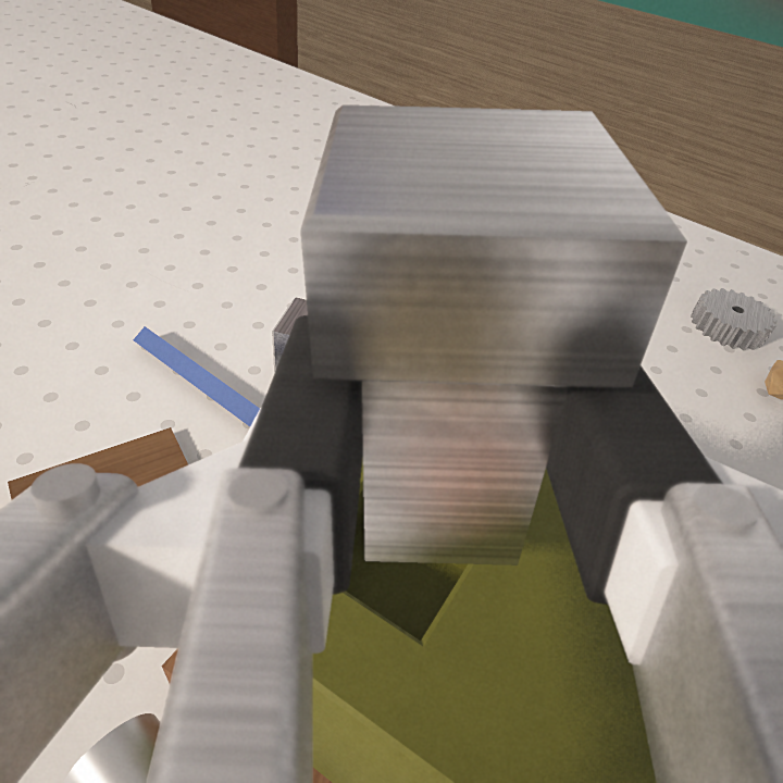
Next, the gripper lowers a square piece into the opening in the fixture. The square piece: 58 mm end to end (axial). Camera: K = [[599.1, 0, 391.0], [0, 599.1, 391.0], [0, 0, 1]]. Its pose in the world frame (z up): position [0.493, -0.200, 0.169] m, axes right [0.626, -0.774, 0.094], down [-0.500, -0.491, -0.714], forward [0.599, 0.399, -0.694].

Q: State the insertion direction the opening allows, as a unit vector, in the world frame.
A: [0.00, 0.00, -1.00]
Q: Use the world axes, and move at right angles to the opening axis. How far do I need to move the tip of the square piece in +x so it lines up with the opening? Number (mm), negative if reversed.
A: 0
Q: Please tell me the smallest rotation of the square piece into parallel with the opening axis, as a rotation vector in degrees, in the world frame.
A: [5, 1, 0]
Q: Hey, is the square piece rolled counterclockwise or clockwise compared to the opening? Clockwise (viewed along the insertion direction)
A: Counterclockwise
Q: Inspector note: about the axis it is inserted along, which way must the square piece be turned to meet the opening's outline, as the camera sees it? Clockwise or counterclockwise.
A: clockwise
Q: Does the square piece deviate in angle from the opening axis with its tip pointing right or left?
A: Right
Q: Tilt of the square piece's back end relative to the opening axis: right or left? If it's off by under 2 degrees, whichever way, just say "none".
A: Left
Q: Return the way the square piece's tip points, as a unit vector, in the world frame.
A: [0.01, -0.09, -1.00]
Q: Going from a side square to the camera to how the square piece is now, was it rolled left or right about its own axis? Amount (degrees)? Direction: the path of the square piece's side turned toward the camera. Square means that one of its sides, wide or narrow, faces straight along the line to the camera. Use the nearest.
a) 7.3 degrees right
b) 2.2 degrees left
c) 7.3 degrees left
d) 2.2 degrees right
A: a
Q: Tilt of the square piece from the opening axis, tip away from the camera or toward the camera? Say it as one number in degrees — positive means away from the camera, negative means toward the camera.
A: -1.8
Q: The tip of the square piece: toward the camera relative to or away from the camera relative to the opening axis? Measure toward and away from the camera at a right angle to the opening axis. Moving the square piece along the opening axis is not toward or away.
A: Toward
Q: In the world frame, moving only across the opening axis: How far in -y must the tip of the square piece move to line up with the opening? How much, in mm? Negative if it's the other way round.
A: -6
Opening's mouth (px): (397, 544)
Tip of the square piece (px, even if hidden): (438, 506)
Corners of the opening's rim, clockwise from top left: (378, 469), (487, 531), (421, 638), (301, 558)
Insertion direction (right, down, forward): [-0.09, 0.71, 0.69]
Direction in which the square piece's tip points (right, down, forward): [-0.02, 0.75, 0.66]
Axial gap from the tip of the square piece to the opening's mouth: 19 mm
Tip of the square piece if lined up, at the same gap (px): (408, 484)
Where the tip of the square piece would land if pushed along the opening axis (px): (422, 565)
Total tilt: 5.1 degrees
